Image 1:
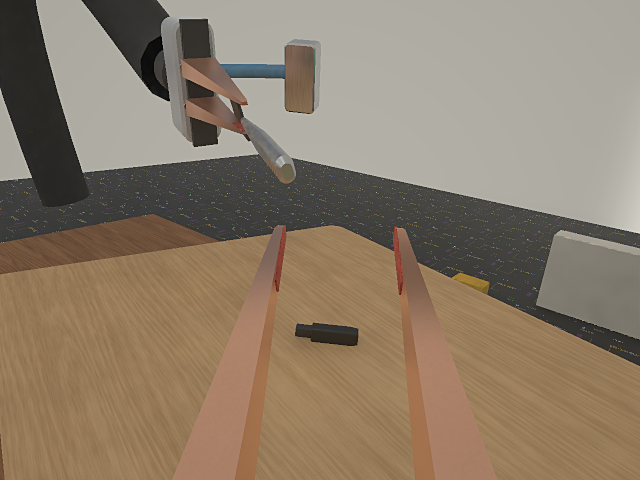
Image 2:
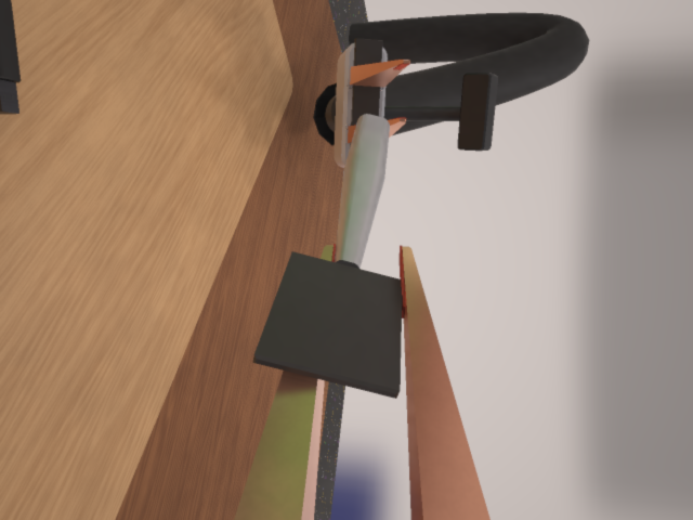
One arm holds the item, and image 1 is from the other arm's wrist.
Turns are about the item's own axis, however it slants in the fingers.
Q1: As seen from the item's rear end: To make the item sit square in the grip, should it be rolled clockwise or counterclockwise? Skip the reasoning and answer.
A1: counterclockwise
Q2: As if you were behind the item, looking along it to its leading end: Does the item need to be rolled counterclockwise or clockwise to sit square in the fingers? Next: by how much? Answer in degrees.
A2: counterclockwise, 14 deg
